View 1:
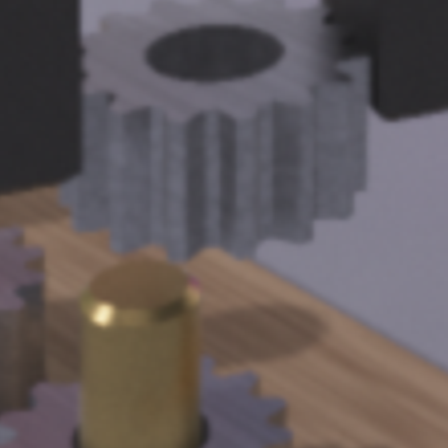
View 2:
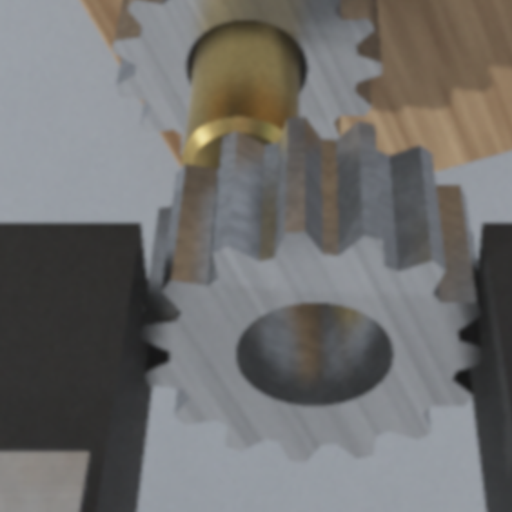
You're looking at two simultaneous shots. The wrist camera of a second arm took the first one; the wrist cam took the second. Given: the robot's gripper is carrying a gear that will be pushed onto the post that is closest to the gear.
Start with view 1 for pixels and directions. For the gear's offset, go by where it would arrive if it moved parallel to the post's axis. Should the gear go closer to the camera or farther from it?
Closer

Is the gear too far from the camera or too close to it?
Too far from the camera, by 2 mm.

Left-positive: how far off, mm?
-8 mm

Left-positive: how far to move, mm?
8 mm

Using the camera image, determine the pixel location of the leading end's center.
(214, 186)

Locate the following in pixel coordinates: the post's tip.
(139, 284)

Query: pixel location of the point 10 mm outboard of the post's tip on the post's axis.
(139, 197)

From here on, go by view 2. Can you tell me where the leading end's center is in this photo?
(314, 237)

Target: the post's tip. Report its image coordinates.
(240, 168)

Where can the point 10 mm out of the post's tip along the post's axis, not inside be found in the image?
(235, 235)

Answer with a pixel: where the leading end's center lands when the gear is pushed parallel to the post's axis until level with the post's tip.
(314, 172)

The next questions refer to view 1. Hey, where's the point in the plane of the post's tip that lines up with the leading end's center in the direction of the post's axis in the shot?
(214, 271)

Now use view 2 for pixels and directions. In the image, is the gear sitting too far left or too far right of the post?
Right
